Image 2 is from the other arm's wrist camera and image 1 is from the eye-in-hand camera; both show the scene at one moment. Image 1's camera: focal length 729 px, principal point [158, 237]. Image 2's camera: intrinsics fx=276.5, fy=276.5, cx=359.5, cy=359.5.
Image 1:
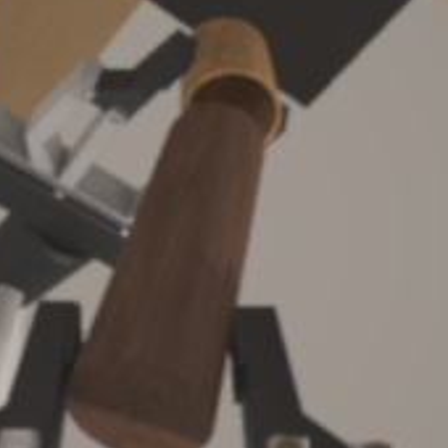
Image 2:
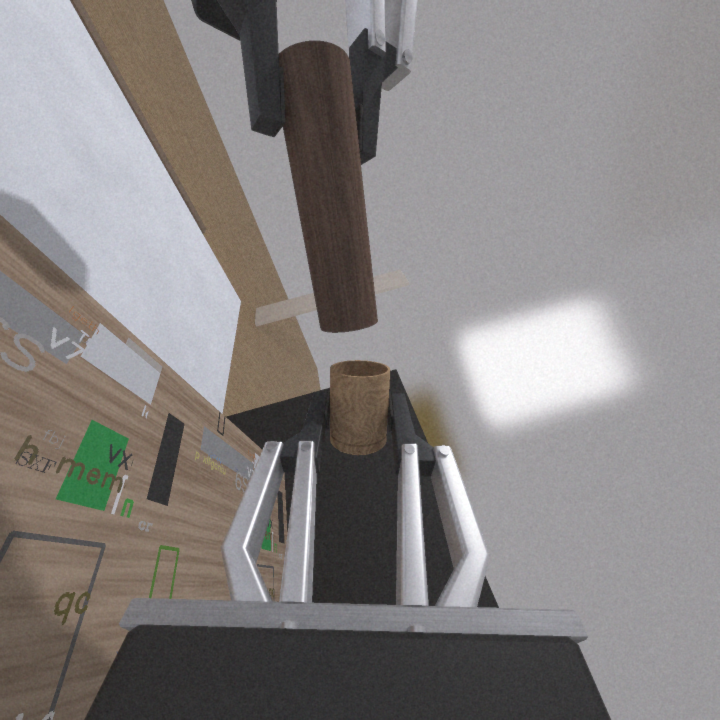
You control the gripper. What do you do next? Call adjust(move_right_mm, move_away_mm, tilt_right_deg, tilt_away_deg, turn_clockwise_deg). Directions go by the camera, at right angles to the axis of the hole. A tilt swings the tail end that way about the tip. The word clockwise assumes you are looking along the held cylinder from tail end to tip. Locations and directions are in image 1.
adjust(5.7, 2.9, 11, 2, 0)

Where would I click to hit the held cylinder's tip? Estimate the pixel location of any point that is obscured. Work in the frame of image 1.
[215, 147]

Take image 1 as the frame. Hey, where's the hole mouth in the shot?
[230, 115]

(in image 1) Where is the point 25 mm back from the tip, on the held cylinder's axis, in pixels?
[201, 194]

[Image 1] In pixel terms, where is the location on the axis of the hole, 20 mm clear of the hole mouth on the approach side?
[234, 147]

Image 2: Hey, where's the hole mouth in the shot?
[360, 367]

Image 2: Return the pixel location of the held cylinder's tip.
[349, 324]

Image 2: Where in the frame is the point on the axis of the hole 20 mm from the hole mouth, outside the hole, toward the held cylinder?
[361, 330]

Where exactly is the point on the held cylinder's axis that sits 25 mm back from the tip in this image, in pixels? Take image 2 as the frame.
[341, 273]

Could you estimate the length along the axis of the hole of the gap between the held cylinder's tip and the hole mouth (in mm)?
23.4

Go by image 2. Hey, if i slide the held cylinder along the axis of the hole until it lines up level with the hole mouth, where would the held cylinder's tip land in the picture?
[348, 368]

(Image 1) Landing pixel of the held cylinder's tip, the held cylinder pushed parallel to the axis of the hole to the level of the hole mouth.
[212, 109]

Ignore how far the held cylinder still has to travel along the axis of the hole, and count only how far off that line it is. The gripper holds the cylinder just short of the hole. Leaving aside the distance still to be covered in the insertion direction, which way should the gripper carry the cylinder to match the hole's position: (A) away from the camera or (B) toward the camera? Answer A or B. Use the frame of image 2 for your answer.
A

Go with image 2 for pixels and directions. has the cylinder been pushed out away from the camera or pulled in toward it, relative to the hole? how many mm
pulled in toward the camera, 1.8 mm

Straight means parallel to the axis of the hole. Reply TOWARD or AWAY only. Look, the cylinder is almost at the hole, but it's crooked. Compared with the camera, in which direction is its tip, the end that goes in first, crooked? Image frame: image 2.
AWAY
